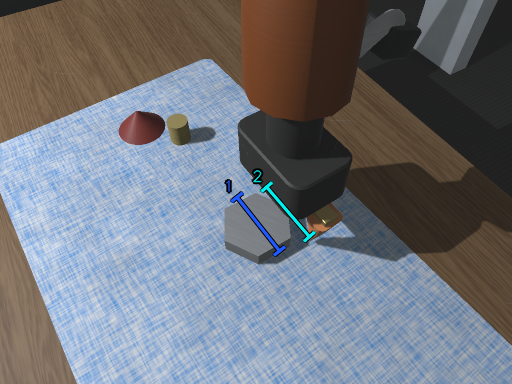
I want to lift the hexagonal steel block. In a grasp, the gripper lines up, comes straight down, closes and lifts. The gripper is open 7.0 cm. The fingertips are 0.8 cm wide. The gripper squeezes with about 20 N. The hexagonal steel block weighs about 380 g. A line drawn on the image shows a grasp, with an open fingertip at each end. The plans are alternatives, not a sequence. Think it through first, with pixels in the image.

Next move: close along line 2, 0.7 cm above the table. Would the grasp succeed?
Open fingertips: (266, 187) and (309, 236)
Way in: clear.
The fingers overlap it by 0.9 cm from their tips.
They only catch its edge, so the first finger pushes it aside.
Answer: No.

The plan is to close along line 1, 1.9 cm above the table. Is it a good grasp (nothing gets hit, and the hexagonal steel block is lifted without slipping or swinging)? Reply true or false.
Open fingertips: (237, 197) and (279, 250)
Way in: clear.
Between the pads: nothing. They close 0.3 cm short of it.
Answer: false
